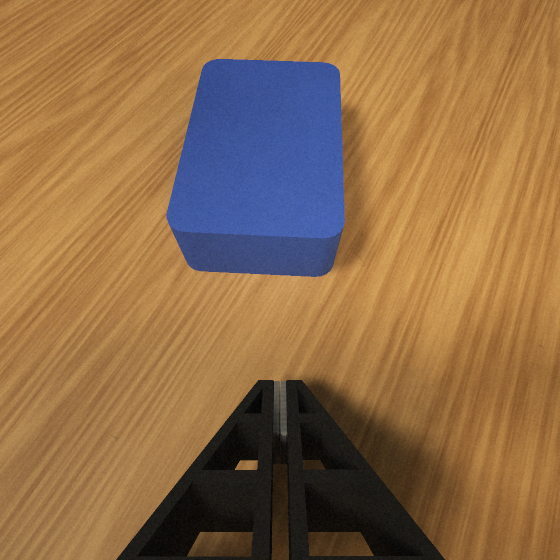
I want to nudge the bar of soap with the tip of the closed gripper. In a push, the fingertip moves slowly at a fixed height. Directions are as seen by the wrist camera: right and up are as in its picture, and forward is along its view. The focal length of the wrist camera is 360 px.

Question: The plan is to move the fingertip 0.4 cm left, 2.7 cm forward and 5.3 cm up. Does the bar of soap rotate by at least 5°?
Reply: No.
